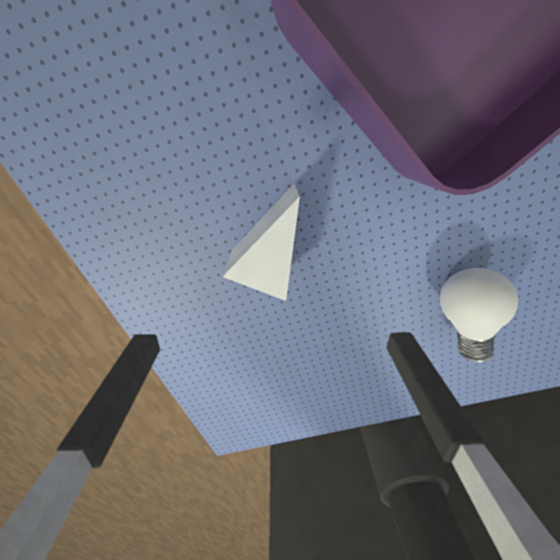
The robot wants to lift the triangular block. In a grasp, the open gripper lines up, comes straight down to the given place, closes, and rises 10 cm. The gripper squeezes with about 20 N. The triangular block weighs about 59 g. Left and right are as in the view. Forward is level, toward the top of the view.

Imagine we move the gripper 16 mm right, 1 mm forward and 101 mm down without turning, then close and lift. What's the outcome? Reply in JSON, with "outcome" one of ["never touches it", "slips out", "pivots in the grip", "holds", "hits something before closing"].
{"outcome": "holds"}

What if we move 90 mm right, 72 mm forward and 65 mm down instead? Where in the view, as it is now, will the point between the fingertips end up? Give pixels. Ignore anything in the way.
[459, 131]

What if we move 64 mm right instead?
[435, 339]

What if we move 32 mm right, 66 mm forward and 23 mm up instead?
[426, 169]

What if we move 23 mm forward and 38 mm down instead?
[273, 248]

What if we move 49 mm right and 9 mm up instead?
[409, 355]

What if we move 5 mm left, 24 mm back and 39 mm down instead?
[265, 328]

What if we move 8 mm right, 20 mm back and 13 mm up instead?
[295, 405]

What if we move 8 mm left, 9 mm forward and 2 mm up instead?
[253, 327]
